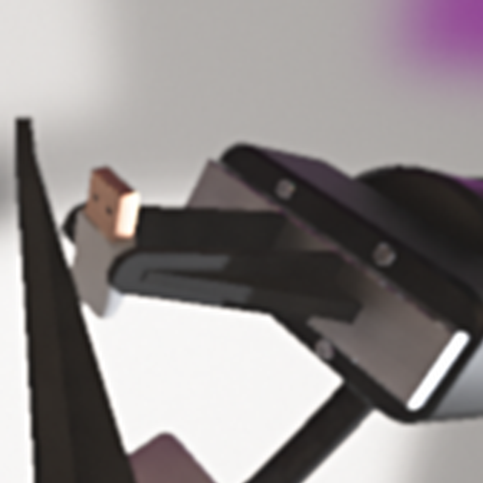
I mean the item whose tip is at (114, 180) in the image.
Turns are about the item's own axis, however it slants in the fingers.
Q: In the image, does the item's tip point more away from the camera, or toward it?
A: Toward
